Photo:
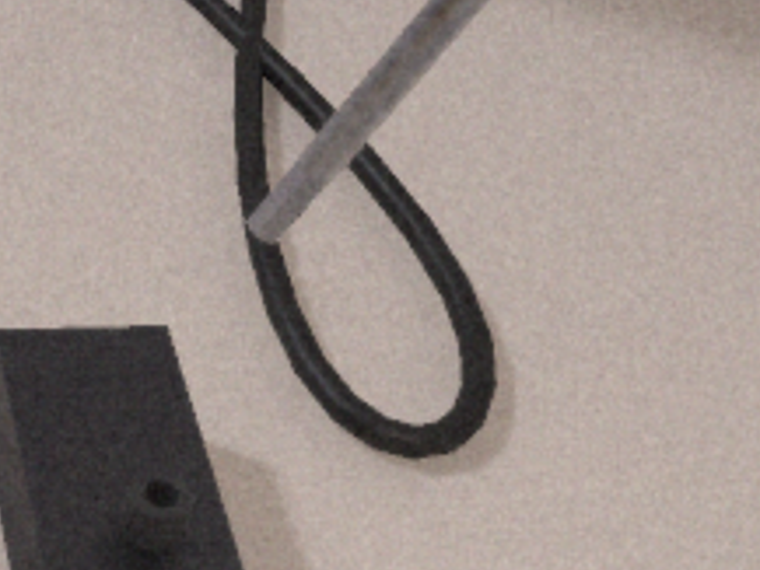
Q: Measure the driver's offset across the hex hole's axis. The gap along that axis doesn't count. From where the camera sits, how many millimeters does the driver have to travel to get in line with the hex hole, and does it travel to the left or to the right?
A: 3 mm, to the left

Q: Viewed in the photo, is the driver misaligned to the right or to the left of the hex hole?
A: Right

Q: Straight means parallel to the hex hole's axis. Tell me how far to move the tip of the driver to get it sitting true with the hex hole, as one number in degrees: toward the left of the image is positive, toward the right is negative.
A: -21°

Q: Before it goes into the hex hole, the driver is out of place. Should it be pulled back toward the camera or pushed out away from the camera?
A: Pulled back

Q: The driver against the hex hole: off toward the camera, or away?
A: away
